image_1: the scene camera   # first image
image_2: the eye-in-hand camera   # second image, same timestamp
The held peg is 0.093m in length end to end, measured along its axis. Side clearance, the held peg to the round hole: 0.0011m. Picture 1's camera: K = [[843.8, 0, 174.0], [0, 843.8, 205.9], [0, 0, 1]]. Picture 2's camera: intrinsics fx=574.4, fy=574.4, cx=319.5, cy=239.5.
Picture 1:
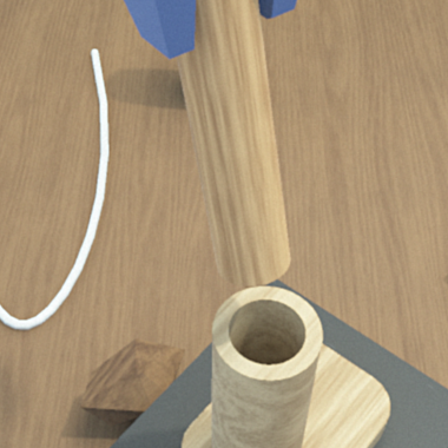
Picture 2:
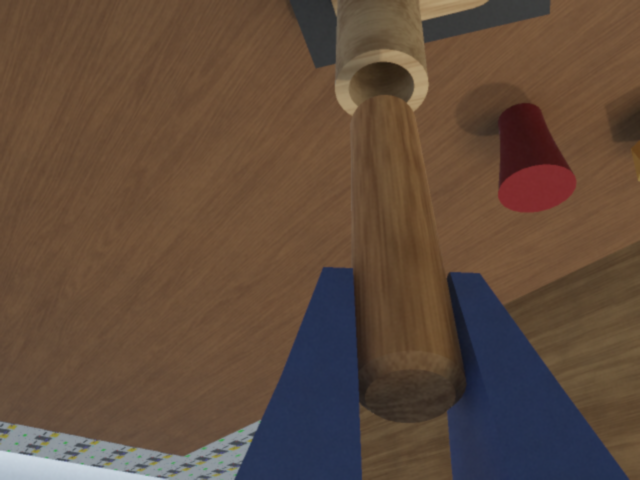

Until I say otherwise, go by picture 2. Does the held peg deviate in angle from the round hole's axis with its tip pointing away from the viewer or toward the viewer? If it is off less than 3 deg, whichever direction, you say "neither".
Away
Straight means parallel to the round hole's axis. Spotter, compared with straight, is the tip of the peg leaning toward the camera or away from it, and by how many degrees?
Away from the camera, 16°
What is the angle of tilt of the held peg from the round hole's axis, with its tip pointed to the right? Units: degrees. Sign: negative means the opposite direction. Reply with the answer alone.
-2
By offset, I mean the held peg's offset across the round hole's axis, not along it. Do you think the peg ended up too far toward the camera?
Yes
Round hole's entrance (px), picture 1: (267, 331)
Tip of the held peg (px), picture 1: (254, 267)
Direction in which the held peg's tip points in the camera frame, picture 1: [0.18, 0.80, 0.58]
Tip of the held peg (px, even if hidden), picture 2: (382, 122)
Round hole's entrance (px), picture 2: (381, 88)
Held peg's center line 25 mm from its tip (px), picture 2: (387, 169)
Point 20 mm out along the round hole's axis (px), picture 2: (383, 133)
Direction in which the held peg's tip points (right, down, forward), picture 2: [0.04, -0.63, 0.77]
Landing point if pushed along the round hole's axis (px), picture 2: (380, 72)
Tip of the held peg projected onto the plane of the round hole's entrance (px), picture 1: (251, 315)
